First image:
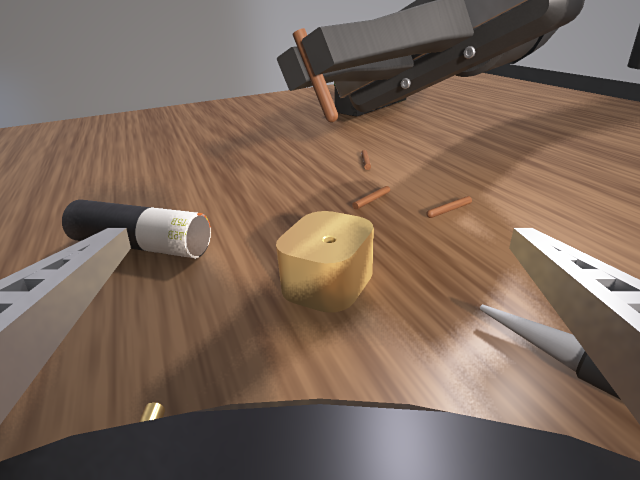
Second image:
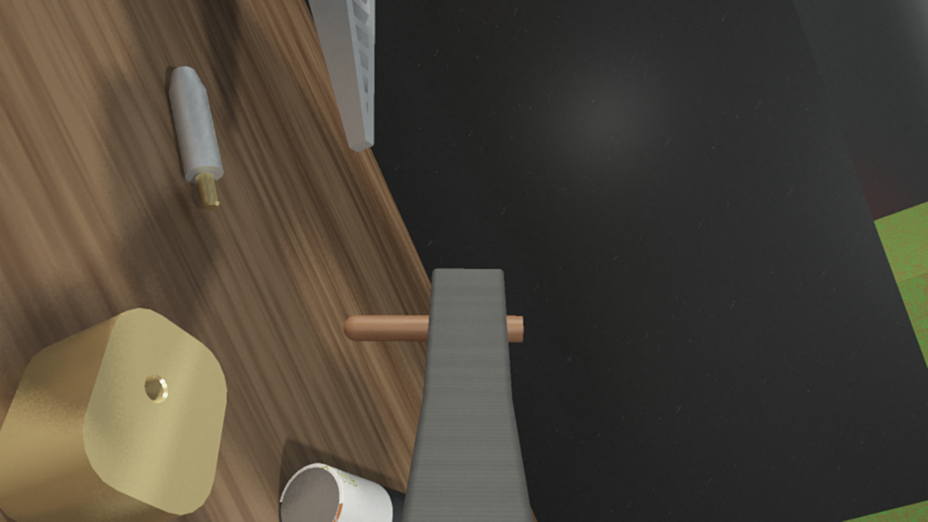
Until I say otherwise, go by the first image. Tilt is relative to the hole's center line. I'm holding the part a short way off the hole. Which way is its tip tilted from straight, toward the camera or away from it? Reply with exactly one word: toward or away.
toward
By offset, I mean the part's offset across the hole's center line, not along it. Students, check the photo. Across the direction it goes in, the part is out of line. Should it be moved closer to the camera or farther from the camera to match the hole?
Closer
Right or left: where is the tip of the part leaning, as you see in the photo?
right
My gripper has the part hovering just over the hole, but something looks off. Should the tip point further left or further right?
Further left.
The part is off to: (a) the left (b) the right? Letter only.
b
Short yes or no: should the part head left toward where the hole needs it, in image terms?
Yes
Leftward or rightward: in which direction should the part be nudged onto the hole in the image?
Leftward
